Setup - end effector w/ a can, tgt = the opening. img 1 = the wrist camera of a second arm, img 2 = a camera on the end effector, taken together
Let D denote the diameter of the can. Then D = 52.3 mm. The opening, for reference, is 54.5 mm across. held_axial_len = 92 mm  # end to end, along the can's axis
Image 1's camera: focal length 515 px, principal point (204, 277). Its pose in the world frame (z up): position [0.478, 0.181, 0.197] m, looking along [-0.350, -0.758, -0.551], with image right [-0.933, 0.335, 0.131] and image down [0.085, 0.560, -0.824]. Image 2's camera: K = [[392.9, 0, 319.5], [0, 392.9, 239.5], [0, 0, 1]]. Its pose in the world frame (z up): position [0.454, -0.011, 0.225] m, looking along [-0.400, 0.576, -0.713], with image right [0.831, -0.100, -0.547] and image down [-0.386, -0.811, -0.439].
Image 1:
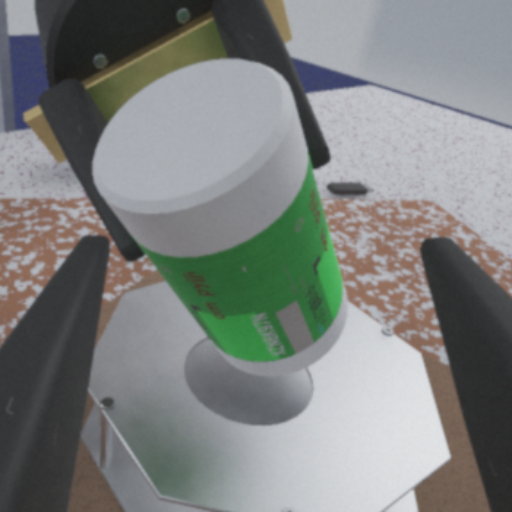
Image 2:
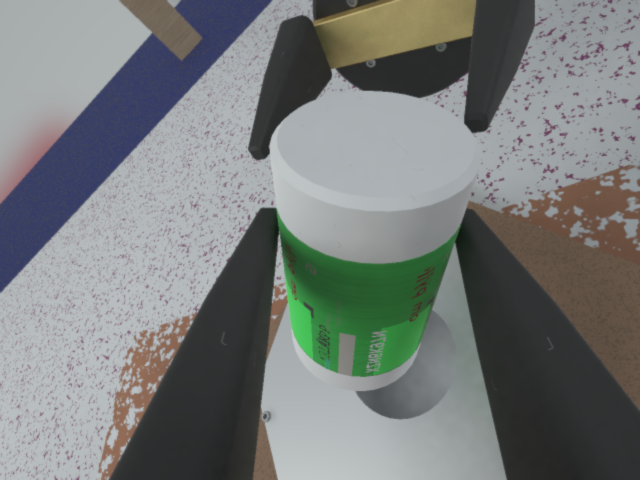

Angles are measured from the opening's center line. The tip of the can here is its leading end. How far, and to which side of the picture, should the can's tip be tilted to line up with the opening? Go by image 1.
21.4° to the left

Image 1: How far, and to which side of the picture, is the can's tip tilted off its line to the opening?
21.4° to the right

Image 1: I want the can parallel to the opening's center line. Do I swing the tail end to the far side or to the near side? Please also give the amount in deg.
far side, 27.7°

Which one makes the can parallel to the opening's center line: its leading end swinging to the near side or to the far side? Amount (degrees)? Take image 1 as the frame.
near side, 27.7°
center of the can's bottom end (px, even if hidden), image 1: (277, 313)
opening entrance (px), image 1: (248, 373)
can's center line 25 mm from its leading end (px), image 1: (259, 277)
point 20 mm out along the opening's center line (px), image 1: (257, 337)
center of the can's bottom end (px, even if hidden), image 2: (355, 331)
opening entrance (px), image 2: (397, 356)
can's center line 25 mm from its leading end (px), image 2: (358, 295)
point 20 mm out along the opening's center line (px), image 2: (379, 345)
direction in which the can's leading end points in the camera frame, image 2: [0.01, 0.70, 0.72]
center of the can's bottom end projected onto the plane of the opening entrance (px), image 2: (389, 350)
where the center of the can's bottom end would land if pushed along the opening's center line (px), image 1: (260, 378)
